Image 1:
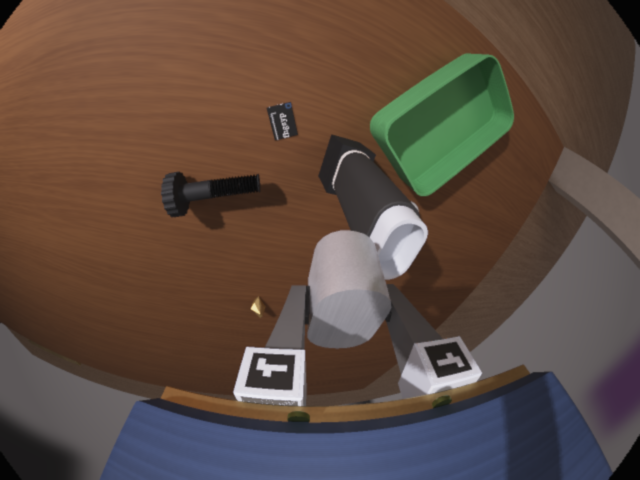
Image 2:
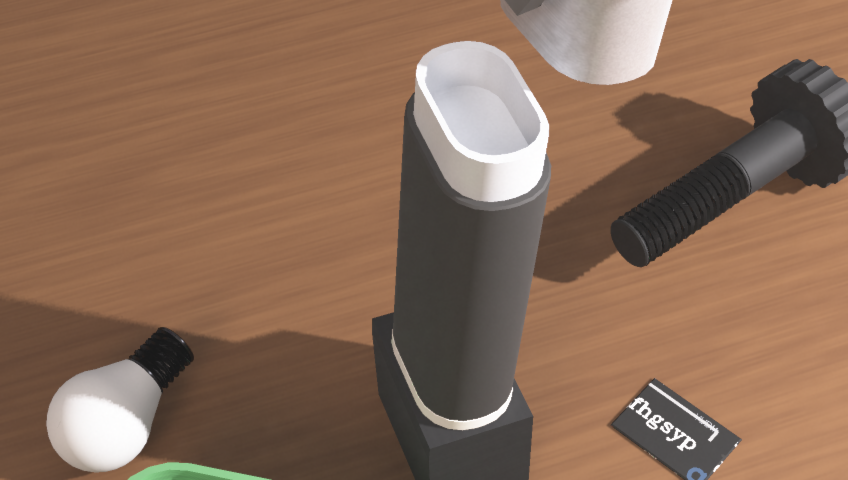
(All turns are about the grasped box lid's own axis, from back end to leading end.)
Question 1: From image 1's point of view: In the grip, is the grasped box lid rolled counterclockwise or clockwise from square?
Clockwise
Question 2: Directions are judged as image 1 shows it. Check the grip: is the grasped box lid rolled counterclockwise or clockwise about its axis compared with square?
Clockwise
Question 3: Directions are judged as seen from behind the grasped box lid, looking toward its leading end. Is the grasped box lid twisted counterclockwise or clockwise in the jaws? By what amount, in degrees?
Clockwise, 9 deg
